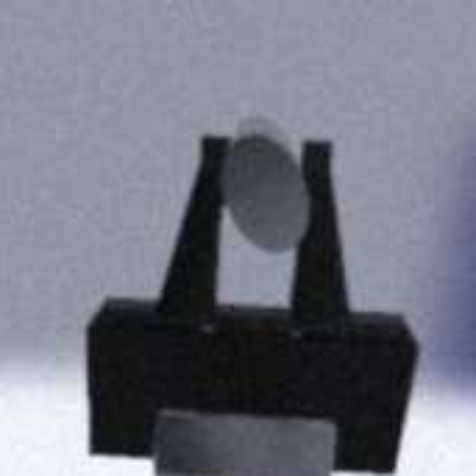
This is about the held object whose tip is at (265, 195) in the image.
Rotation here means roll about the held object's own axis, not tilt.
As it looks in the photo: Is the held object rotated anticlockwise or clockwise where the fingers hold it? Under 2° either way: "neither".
Anticlockwise

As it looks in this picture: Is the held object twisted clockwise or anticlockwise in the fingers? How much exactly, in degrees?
Anticlockwise, 30°
